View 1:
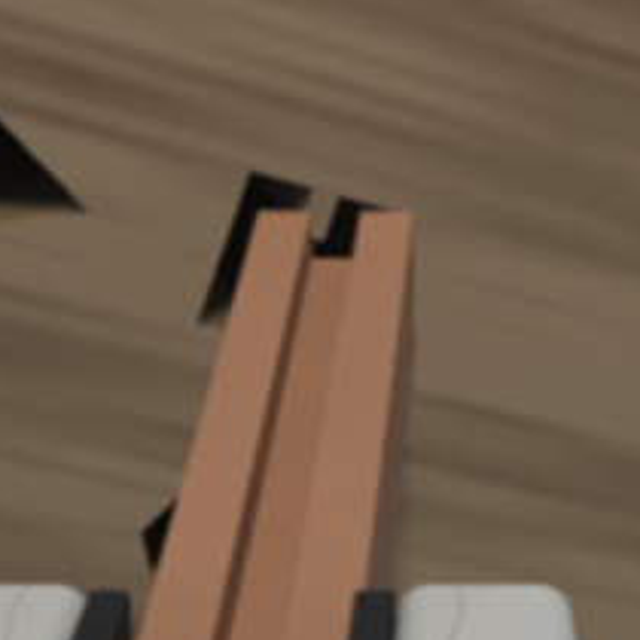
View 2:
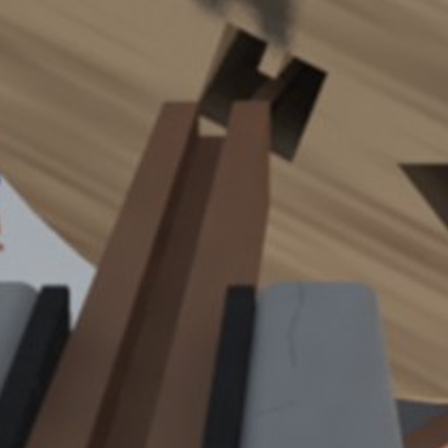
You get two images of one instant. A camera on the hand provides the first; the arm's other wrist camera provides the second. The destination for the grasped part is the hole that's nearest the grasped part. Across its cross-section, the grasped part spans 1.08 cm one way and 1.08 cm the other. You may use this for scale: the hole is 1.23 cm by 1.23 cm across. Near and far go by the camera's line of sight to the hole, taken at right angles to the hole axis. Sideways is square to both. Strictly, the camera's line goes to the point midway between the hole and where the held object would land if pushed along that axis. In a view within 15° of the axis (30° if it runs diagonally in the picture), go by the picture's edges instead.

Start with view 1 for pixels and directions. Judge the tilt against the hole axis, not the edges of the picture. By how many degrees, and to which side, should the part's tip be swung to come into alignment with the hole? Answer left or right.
18 degrees, left

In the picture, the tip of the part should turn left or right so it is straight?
left

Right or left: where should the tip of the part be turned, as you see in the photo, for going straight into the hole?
left

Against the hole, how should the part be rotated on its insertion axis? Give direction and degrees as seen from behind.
Clockwise 22°

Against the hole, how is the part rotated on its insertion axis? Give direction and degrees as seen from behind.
Anticlockwise 22°

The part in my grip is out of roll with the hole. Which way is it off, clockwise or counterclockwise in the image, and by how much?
Counterclockwise, by 22°.

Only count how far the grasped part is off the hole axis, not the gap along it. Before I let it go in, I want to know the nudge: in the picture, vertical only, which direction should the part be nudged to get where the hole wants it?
Down

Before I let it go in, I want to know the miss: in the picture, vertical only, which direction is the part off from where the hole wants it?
Up

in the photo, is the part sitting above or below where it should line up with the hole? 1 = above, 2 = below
1

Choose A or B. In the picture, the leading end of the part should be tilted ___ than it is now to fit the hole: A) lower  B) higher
A

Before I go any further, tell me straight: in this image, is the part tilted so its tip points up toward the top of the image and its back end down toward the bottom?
Yes

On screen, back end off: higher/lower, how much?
Lower, 9°

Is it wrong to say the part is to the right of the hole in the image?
No

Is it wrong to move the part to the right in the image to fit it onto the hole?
Yes

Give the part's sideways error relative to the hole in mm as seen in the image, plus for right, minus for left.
+0.8 mm
